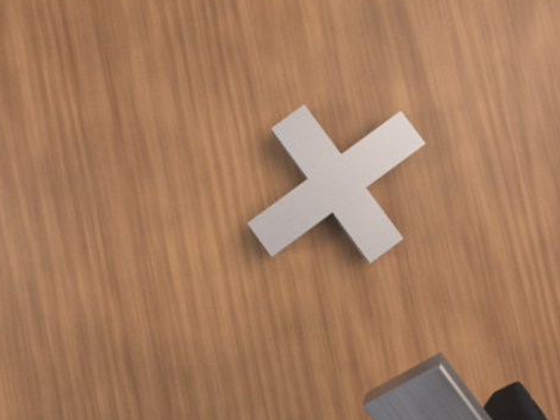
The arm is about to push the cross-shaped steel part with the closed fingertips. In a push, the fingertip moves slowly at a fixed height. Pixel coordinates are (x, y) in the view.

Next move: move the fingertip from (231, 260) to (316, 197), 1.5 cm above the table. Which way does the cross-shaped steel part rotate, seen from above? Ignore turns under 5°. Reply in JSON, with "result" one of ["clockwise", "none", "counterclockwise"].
{"result": "none"}

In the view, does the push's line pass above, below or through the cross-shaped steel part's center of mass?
Through it

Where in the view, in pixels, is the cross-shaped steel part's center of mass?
(335, 184)

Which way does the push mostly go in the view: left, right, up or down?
right
